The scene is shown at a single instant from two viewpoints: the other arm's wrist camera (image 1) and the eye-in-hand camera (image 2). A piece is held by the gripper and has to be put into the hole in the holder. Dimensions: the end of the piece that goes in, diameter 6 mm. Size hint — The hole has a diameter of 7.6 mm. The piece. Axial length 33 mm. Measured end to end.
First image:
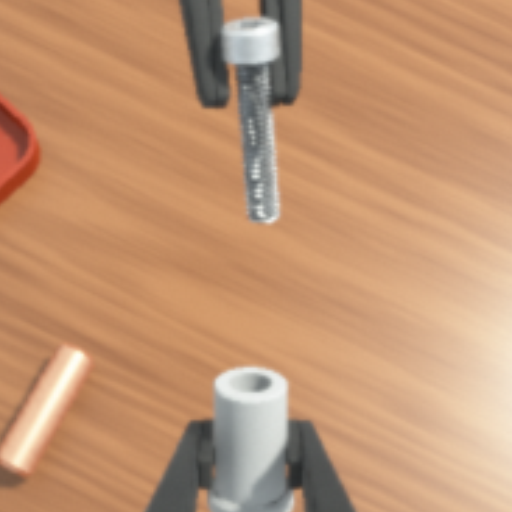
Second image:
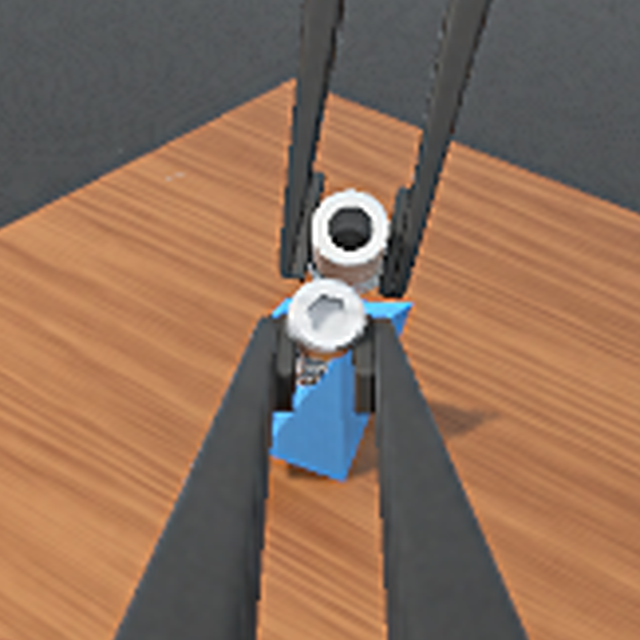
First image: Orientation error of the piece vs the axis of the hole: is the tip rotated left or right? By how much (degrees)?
4° right
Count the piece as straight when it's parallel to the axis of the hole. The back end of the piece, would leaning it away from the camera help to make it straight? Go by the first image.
Yes
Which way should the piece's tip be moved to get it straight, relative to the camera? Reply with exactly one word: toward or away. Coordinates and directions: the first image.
toward
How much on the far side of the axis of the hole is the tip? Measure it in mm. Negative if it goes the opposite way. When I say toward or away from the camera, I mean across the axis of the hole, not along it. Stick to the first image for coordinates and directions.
25.7
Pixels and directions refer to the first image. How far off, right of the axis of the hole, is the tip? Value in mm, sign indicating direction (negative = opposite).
2.2
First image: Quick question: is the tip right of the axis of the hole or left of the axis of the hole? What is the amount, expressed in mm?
2.2 mm right
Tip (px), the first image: [263, 217]
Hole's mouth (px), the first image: [250, 382]
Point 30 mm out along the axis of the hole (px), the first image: [250, 208]
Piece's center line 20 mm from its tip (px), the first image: [254, 106]
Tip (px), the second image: [304, 368]
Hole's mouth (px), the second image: [350, 228]
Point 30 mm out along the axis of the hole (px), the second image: [355, 186]
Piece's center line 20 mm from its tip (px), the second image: [317, 338]
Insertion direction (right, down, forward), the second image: [0.01, 0.12, 0.99]
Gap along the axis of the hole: 20.7 mm
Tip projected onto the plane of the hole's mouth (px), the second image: [305, 380]
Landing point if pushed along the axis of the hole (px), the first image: [262, 322]
